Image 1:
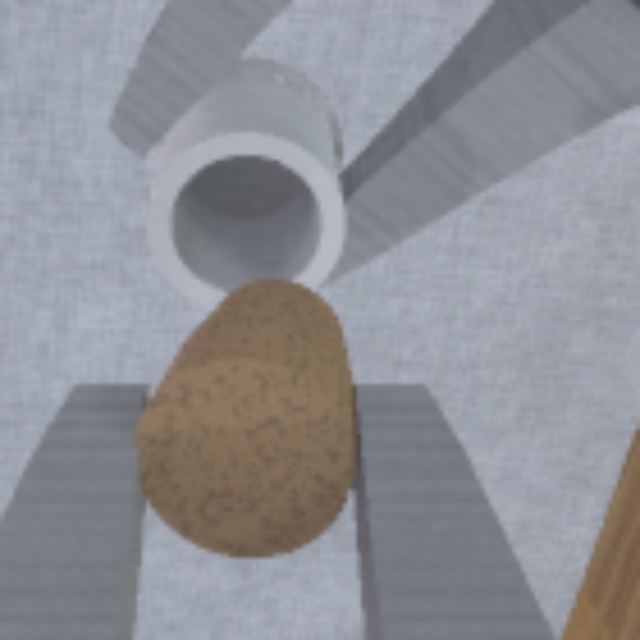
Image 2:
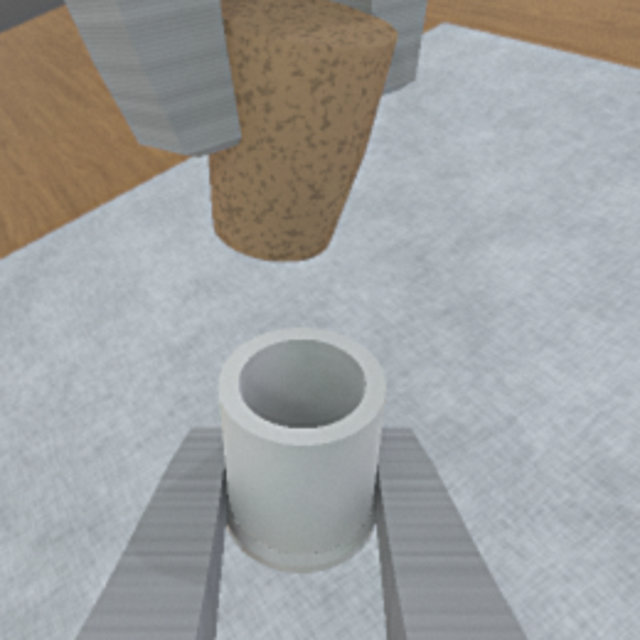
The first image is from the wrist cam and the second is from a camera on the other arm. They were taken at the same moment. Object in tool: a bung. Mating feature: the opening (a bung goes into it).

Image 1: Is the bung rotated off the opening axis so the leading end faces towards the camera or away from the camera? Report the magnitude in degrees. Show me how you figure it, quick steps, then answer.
Leading end at [275, 343]
20 mm back along its center line: [254, 421]
If it were straight, that would be at [278, 435]
The difference has a component of 12.9 px towards the camera
At about 8.2 px/mm, that's 12.9 / 8.2 = 1.6 mm
Its tail end leans asin(1.6 / 20) = 5° that way, so its leading end points away from the camera
Final answer: Away, 5°
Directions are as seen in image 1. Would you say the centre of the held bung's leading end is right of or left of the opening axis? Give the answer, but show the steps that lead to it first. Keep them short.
Leading end at [275, 343], opening at [246, 226]
Gap along the axis ≈ 29.7 mm
Pushed straight in, it lands at [272, 243]
Its miss has a component of 25.6 px right
Scale that way ≈ 7.05 px/mm
Offset = 25.6 / 7.05 = 3.6 mm
Final answer: Right
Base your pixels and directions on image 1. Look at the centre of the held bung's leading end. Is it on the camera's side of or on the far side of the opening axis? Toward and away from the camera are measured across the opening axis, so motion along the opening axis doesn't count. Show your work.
Image 1: leading end at [275, 343], opening at [246, 226]
Image 2: leading end at [272, 229], opening at [302, 380]
Let g be the gap along the axis, d the offset away from image 1's camera, and s the offset to the right in image 1
s ≈ 3.6 mm
In image 1 it looks 14.1 mm out along the axis: 0.39 g + 0.92 d - 0.02 s = 14.1
In image 2 it looks 21.1 mm out along the axis: 0.72 g + 0.52 d - 0.47 s = 21.1
Solving: g = 29.6 mm, d = 2.9 mm
Final answer: Far side
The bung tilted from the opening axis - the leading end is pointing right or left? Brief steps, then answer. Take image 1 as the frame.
Leading end at [275, 343]
20 mm back along its center line: [254, 421]
If it were straight, that would be at [278, 435]
The difference has a component of 24.5 px left
At about 9.5 px/mm, that's 24.5 / 9.5 = 2.6 mm
Its tail end leans asin(2.6 / 20) = 7° that way, so its leading end points right
Final answer: Right
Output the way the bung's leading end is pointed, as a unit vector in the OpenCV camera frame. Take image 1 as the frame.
[0.12, -0.28, 0.95]
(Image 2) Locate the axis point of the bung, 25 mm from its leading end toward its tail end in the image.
[300, 47]
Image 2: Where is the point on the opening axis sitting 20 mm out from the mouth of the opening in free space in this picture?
[303, 284]
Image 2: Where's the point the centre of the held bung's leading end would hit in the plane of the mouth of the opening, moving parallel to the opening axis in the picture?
[275, 382]
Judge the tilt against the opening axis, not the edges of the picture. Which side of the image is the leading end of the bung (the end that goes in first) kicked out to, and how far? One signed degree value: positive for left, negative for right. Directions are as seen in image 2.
9°
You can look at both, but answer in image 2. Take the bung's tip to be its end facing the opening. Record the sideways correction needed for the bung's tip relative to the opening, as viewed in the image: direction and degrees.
Right, 9°
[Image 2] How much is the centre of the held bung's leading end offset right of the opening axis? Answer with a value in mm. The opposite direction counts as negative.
-4.5
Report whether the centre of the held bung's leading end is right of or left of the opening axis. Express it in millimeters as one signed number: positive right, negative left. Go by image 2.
-4.5
